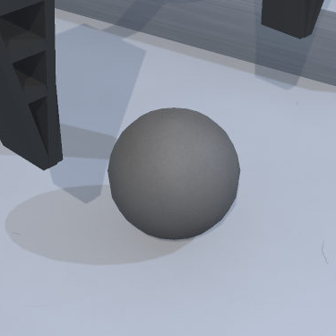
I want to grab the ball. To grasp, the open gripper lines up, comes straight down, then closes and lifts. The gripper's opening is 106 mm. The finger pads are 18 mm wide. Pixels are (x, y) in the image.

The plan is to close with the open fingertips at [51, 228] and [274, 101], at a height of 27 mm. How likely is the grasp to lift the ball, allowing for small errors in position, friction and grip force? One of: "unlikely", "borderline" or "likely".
borderline
